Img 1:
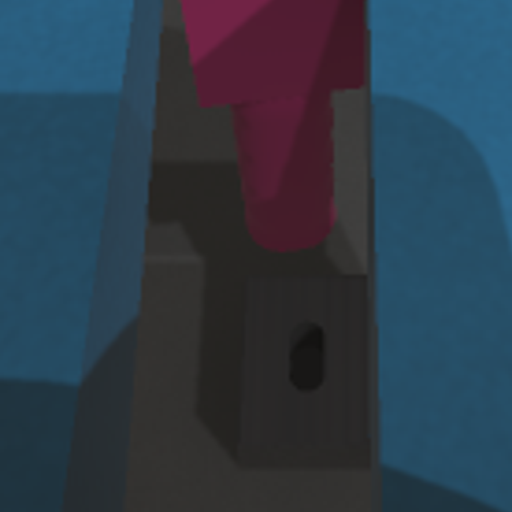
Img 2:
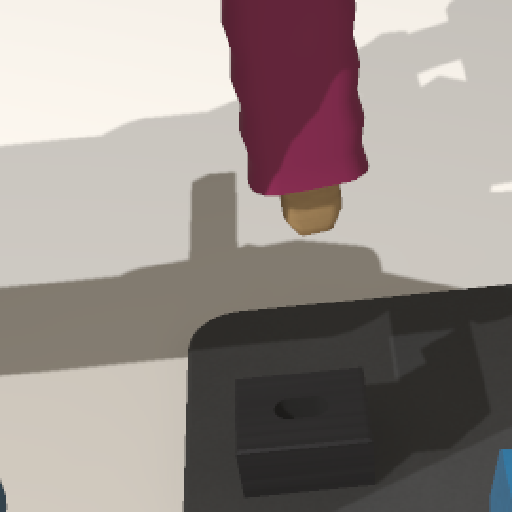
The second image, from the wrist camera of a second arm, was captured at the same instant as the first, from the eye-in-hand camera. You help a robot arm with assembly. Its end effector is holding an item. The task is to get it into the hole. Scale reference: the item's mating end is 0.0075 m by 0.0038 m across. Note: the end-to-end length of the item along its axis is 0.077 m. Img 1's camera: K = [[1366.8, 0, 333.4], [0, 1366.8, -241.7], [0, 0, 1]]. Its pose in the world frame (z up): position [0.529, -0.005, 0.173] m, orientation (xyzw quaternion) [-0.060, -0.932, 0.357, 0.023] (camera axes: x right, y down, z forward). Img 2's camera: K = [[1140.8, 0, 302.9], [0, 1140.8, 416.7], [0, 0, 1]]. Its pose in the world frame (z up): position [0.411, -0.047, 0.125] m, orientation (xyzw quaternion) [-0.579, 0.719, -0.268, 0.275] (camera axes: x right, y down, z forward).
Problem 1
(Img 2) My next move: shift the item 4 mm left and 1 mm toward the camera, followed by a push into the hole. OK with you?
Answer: Not yet. Twist the item 8° clockwise, as seen from its upper end. Then make that move, and push it straight in.

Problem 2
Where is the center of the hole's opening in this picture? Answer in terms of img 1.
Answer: [307, 356]

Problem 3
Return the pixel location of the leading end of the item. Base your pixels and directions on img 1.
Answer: [289, 210]

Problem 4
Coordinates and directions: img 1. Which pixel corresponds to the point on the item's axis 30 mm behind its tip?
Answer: [277, 66]

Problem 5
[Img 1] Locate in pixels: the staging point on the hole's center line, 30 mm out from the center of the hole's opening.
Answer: [302, 250]

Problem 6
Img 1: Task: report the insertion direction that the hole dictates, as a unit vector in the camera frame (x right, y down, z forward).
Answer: [0.00, 0.67, 0.74]

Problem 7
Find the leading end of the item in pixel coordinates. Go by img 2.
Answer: [314, 228]

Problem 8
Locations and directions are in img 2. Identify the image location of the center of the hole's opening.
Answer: [301, 407]

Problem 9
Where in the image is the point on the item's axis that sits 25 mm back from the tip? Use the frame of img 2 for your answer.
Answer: [291, 38]

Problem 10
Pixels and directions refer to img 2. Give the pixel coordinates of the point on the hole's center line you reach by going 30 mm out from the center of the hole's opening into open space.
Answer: [280, 234]

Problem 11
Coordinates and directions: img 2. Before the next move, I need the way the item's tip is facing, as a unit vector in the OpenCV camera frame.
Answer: [0.11, 0.71, 0.70]

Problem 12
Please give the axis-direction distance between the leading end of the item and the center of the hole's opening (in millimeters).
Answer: 29 mm

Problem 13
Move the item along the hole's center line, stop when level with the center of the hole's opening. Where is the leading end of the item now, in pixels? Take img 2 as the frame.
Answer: [330, 397]

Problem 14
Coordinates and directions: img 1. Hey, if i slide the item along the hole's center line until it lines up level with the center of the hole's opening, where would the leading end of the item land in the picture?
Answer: [295, 317]

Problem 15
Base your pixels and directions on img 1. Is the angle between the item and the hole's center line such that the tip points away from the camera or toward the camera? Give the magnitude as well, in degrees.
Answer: away, 1°
